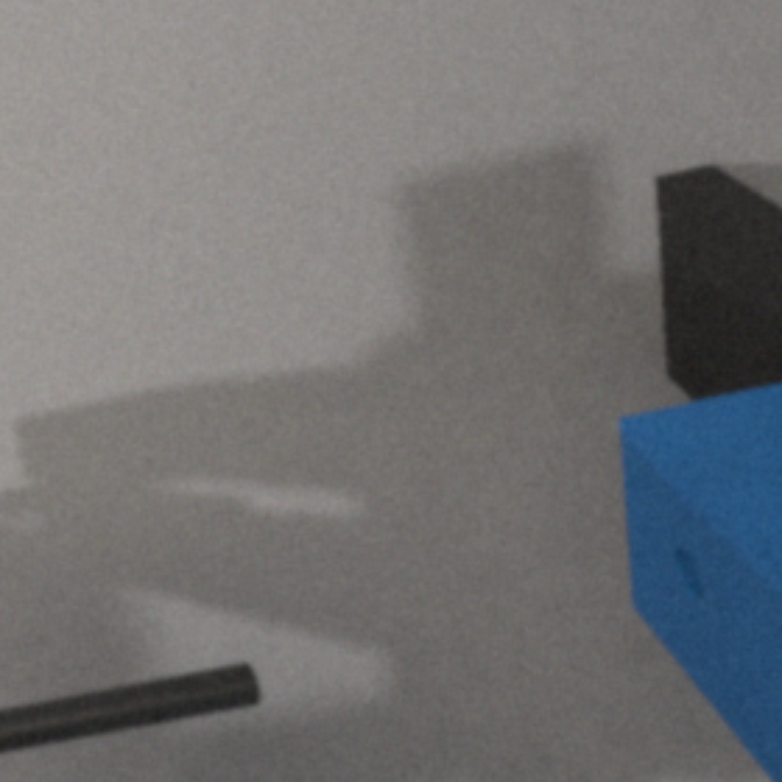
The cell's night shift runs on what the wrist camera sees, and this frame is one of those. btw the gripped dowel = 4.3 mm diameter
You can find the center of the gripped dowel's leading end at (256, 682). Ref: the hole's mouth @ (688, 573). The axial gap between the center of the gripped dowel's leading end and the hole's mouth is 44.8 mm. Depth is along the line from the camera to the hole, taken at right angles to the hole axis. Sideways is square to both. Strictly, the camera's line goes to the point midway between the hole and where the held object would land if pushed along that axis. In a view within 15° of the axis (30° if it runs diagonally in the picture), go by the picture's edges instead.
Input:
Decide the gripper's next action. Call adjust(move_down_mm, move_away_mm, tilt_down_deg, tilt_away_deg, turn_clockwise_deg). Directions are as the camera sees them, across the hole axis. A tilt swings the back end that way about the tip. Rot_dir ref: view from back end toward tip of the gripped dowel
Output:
adjust(-2.4, 2.5, 0, 0, 0)
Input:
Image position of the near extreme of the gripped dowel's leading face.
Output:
(258, 682)
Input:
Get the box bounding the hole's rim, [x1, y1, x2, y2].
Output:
[674, 549, 702, 598]
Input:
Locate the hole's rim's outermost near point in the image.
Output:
(697, 571)
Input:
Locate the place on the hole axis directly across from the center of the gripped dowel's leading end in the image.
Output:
(247, 658)
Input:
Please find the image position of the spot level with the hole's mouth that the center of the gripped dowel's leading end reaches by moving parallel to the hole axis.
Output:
(708, 596)
